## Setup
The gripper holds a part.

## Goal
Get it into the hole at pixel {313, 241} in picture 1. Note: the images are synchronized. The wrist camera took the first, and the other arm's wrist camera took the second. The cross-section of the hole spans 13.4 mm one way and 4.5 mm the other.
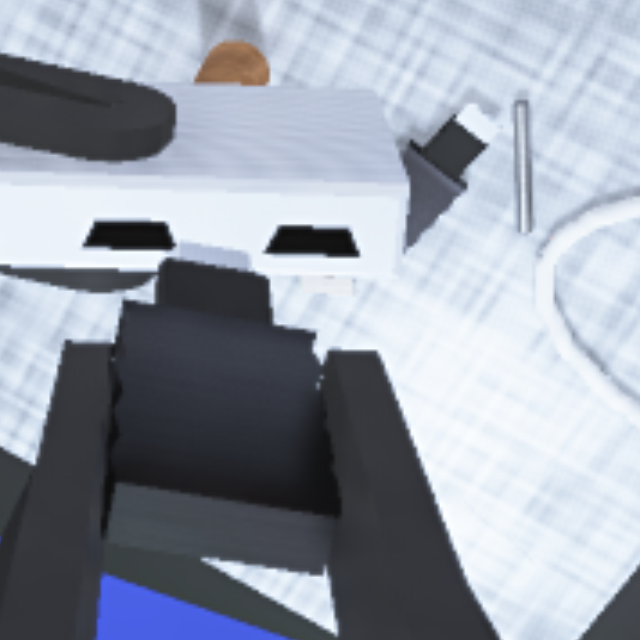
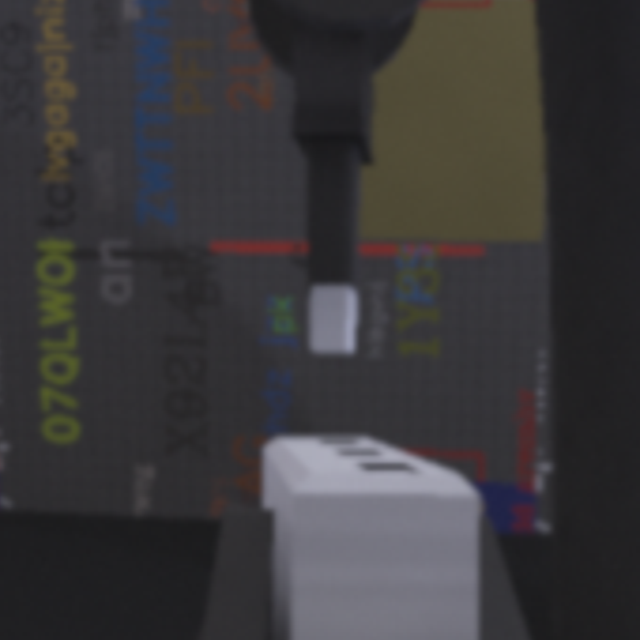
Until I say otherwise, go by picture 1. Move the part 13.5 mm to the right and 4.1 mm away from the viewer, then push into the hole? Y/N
No. Twist the part 8.8 degrees anticlockwise, as seen from its tail end. Then make that move, and push it straight in.
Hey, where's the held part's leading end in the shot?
(211, 258)
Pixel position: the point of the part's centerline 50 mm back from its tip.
(219, 489)
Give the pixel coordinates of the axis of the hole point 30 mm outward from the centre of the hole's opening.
(334, 352)
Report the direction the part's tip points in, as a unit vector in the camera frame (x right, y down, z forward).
[0.01, -0.40, 0.92]
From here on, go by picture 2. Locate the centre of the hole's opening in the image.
(338, 442)
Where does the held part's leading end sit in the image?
(332, 351)
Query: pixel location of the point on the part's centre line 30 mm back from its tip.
(336, 74)
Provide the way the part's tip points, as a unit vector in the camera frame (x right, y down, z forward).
[-0.01, 1.00, -0.06]
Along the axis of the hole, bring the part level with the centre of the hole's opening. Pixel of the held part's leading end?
(331, 447)
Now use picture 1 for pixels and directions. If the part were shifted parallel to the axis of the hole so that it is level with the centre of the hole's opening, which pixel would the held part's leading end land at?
(210, 225)
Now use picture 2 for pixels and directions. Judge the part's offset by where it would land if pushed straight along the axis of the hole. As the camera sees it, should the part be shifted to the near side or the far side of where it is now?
the far side
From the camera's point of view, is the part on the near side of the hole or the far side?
The near side.
